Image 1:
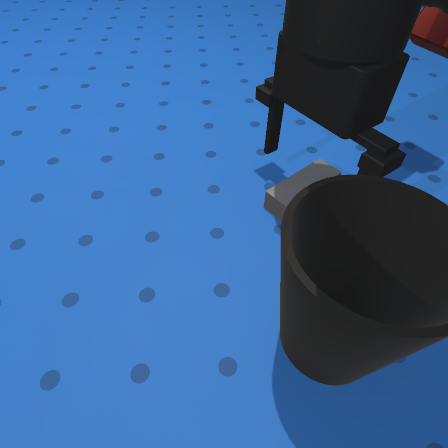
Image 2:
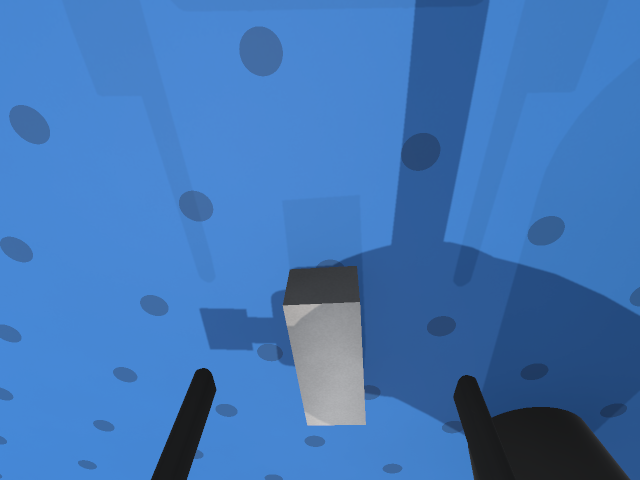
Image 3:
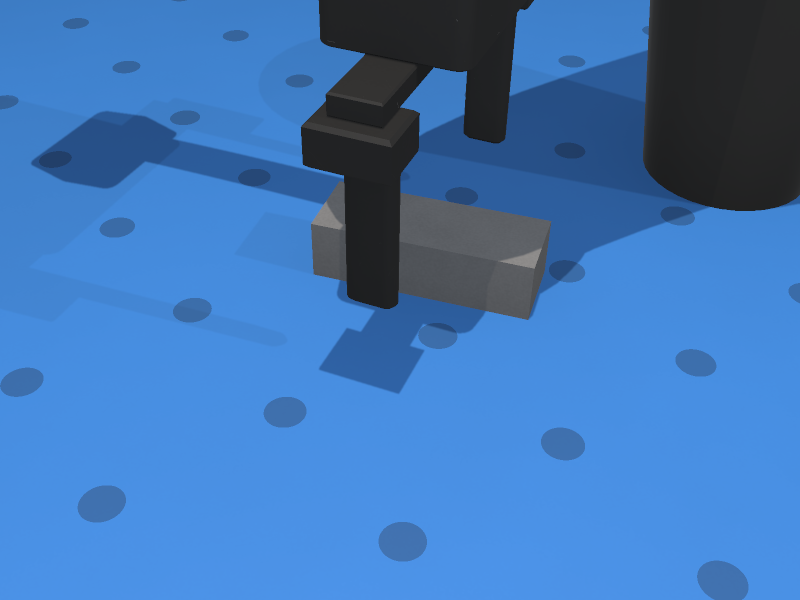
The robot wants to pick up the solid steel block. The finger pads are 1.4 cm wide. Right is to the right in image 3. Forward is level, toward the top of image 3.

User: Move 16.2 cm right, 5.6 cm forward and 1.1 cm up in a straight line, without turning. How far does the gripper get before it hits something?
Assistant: About 3.7 cm
